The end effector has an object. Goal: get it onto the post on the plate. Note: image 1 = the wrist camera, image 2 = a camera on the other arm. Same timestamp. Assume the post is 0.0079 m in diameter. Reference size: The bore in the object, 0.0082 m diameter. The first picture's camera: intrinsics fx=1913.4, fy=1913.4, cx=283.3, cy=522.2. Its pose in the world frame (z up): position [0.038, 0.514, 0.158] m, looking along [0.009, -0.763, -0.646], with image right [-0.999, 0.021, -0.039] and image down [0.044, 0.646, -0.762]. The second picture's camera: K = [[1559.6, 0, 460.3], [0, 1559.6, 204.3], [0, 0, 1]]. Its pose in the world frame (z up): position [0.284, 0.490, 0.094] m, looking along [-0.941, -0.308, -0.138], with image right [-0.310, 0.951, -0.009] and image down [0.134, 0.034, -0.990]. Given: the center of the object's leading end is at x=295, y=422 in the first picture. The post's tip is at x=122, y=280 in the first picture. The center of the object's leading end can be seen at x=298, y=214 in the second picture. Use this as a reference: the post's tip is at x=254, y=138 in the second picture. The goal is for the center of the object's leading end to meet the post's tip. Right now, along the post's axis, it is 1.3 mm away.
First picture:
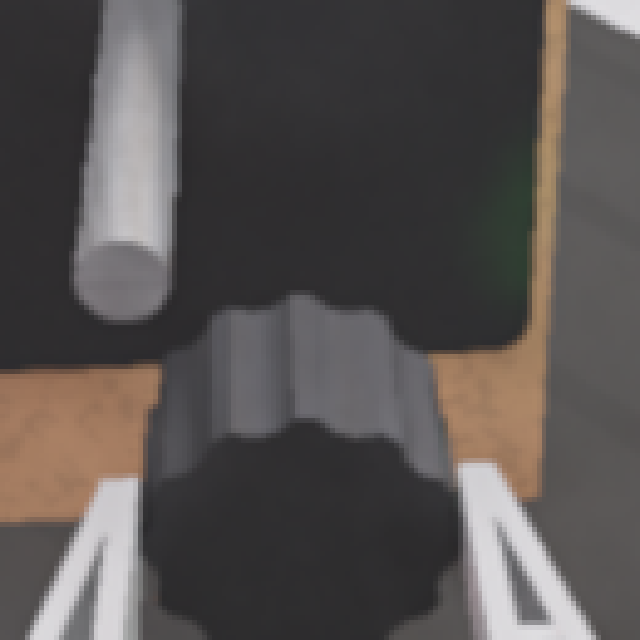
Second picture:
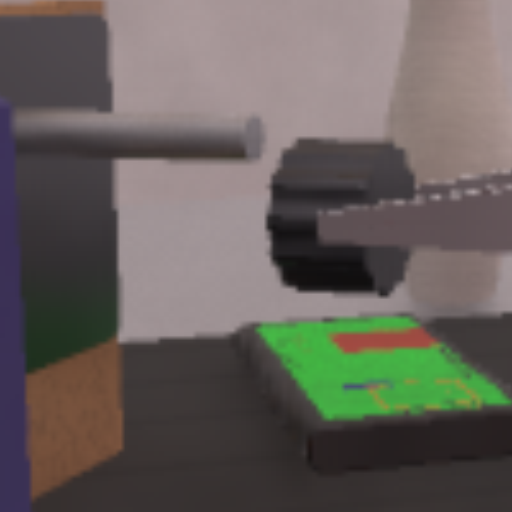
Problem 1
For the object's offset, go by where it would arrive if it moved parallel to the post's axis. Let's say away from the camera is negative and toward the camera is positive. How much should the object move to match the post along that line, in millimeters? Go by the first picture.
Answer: +13.6 mm
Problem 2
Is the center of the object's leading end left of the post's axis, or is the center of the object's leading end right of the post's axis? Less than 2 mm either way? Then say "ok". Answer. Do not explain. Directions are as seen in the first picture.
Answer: Right
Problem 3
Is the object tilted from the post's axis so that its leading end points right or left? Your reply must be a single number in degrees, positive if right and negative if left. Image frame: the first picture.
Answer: 0
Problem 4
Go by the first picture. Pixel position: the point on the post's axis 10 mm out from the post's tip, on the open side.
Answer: x=116, y=349
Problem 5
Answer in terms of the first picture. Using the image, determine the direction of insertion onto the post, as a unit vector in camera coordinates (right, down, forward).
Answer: [-0.02, -0.65, 0.76]
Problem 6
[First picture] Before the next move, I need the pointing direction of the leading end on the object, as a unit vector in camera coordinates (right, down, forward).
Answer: [-0.02, -0.65, 0.76]
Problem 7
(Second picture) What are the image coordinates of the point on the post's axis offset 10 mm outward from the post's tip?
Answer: x=310, y=139
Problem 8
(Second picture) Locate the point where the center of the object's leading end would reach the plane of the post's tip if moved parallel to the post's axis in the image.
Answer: x=291, y=214
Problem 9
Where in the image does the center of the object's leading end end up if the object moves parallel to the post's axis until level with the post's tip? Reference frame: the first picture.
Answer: x=295, y=413
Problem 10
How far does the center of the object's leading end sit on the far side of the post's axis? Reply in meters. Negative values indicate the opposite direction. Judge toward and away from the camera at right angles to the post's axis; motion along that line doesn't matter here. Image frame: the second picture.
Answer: 0.0158
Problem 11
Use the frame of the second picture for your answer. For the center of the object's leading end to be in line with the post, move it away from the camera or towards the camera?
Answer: Towards
